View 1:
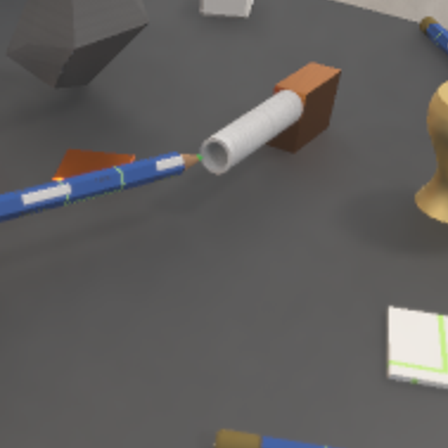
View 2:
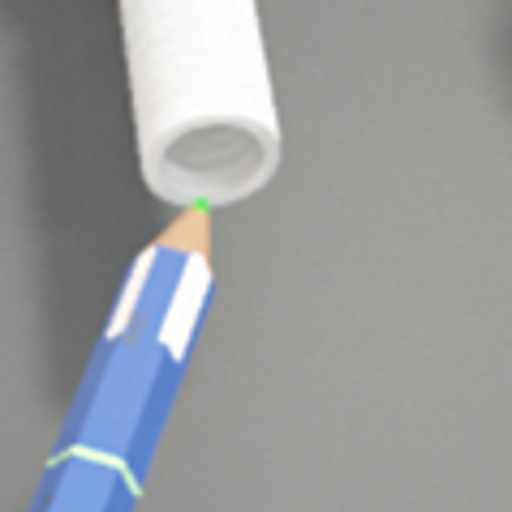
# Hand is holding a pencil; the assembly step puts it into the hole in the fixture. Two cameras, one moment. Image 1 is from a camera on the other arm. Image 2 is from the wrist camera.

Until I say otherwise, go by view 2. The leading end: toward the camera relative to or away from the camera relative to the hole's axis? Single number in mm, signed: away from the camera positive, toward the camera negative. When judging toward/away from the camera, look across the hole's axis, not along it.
-1.8

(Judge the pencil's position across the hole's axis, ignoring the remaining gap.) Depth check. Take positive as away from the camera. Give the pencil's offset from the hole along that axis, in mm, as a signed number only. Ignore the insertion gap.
-1.8

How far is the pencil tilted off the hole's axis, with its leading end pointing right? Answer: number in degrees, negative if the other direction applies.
21

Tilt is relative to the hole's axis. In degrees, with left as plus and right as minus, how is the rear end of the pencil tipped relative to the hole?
+21°

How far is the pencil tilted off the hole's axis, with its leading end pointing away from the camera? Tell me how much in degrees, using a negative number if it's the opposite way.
7

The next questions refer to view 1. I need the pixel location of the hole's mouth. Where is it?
[215, 156]

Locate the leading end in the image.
[202, 157]

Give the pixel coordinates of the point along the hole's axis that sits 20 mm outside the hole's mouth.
[185, 176]

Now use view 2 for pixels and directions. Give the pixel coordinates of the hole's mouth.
[211, 161]

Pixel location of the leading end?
[203, 198]

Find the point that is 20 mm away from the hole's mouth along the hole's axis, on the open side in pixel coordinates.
[237, 318]

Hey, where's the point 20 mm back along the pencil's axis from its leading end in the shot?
[144, 348]

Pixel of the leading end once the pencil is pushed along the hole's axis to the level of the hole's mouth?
[195, 151]

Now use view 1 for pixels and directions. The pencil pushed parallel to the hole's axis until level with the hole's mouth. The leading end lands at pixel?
[211, 151]
